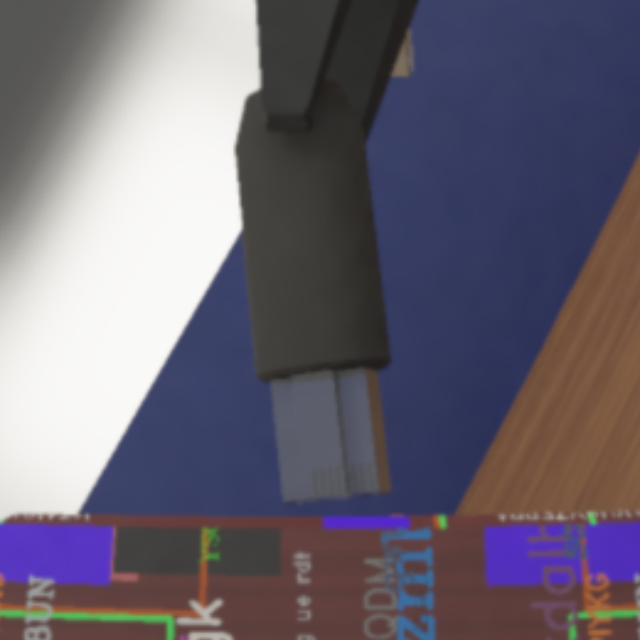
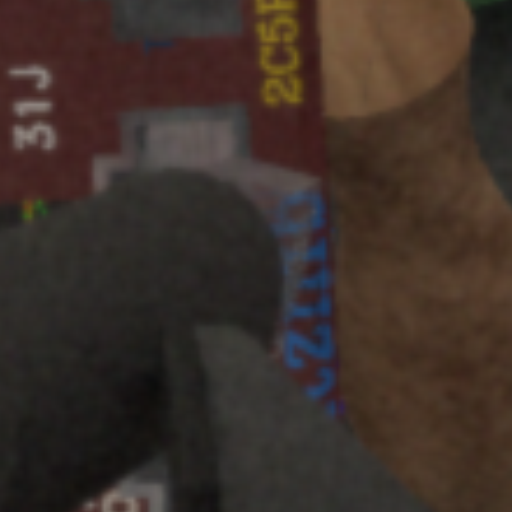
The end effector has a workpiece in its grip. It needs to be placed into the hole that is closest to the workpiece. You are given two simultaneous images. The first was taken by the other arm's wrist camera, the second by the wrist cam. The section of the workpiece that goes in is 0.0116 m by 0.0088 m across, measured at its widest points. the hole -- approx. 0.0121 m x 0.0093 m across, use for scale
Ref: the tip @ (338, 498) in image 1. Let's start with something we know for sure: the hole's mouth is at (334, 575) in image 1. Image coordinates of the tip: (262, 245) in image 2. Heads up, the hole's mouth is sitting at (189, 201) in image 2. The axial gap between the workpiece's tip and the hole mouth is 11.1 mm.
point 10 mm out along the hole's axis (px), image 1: (334, 491)
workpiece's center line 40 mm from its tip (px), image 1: (302, 173)
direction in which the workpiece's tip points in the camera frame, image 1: [0.11, 0.97, -0.20]
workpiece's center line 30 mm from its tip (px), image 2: (84, 345)
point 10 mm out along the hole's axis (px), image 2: (182, 241)
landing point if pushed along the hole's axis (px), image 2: (265, 201)
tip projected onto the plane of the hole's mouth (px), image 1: (337, 588)

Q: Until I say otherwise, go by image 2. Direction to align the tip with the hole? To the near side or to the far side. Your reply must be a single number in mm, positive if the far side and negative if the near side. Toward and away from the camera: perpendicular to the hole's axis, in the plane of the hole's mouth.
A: 0.6

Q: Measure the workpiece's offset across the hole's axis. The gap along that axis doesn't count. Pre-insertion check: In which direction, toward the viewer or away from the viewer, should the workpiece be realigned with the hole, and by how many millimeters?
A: Away from the viewer, 0.6 mm

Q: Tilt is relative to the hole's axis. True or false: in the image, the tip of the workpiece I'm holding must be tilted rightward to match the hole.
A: False

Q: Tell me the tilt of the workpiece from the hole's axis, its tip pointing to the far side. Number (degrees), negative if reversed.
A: 3

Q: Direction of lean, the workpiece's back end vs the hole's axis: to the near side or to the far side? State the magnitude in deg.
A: near side, 3°

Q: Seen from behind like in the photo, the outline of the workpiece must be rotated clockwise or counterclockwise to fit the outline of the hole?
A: counterclockwise

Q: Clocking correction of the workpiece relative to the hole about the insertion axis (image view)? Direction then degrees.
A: CCW 15 deg

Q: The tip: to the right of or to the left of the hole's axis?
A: right

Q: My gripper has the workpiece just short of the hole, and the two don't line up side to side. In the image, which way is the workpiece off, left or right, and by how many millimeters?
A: Right, 5.5 mm

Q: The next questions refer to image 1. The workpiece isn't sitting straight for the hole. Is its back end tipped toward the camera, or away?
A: Toward

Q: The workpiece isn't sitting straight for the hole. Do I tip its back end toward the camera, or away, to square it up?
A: Away
